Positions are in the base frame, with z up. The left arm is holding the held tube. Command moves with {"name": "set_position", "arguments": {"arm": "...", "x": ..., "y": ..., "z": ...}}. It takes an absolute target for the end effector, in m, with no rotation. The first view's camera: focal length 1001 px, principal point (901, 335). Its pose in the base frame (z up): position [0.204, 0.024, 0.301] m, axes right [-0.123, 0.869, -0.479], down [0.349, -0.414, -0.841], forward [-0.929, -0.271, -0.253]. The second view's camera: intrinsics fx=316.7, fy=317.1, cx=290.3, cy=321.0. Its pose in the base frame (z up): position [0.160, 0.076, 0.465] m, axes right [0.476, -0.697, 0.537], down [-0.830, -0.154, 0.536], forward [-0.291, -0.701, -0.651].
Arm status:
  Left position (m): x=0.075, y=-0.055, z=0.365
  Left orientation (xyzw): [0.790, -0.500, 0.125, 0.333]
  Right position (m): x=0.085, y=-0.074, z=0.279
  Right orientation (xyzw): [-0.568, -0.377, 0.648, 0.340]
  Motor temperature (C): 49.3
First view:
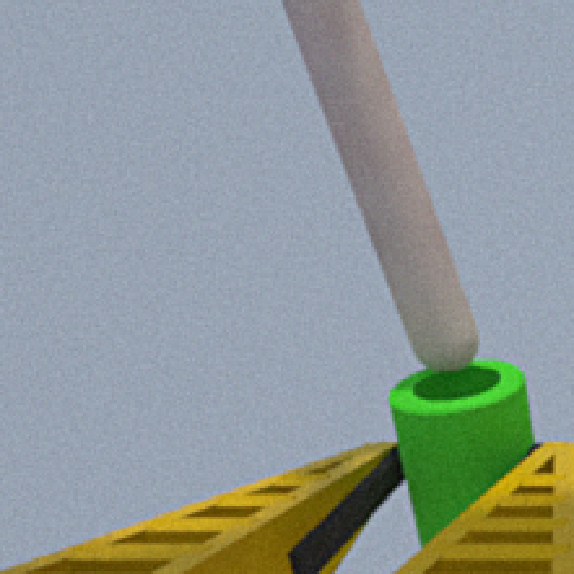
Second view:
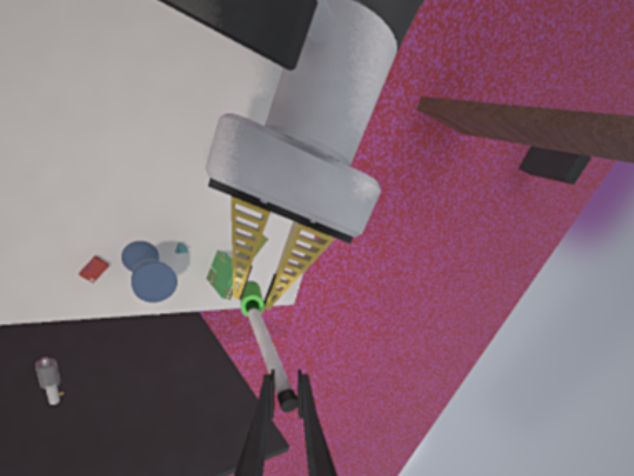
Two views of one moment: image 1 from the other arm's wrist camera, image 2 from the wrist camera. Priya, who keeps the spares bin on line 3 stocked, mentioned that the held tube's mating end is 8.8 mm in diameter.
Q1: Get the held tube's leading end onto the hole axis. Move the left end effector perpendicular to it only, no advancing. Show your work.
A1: Now at x=0.075, y=-0.055, z=0.365
Move by x=0.003, y=0.001, z=-0.001
x: 0.075 + 0.003 = 0.078
y: -0.055 + 0.001 = -0.054
z: 0.365 - 0.001 = 0.364
Answer: {"name": "set_position", "arguments": {"arm": "left", "x": 0.078, "y": -0.054, "z": 0.364}}
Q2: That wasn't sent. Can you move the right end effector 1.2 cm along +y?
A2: {"name": "set_position", "arguments": {"arm": "right", "x": 0.085, "y": -0.062, "z": 0.279}}
